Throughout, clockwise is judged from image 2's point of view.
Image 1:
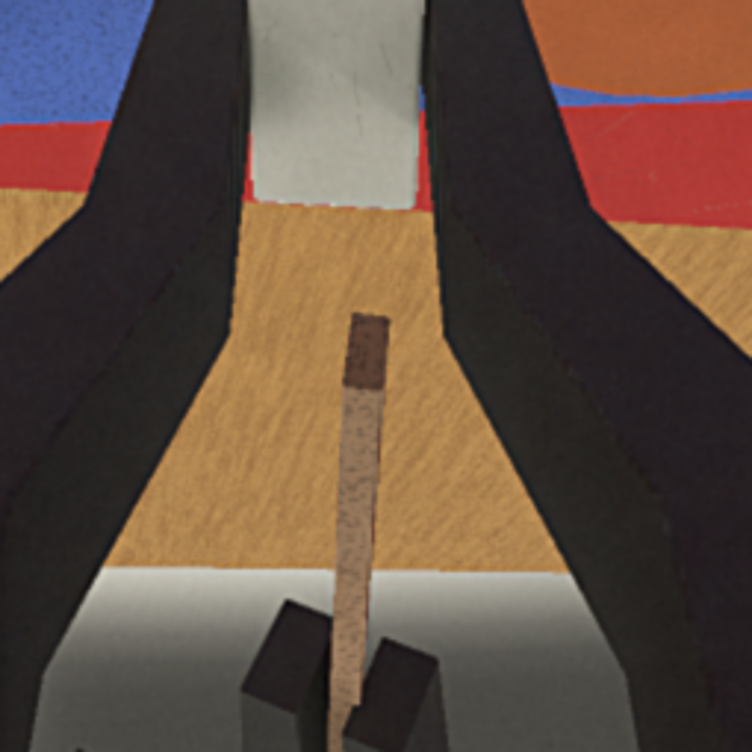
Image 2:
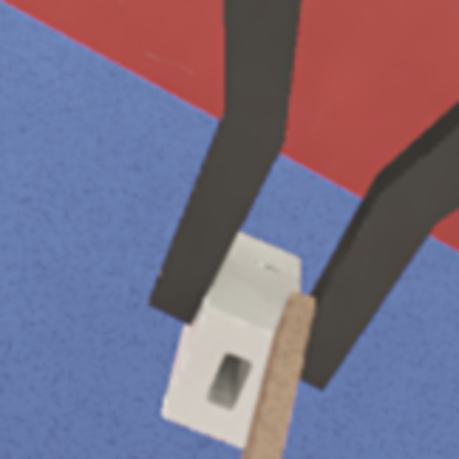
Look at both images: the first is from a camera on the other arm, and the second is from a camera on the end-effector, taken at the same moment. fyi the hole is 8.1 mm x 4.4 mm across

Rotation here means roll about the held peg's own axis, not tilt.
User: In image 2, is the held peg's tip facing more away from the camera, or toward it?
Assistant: away
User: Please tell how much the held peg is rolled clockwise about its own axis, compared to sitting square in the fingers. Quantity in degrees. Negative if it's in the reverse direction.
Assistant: 16
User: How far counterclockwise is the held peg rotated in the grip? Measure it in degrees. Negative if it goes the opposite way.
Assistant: -16
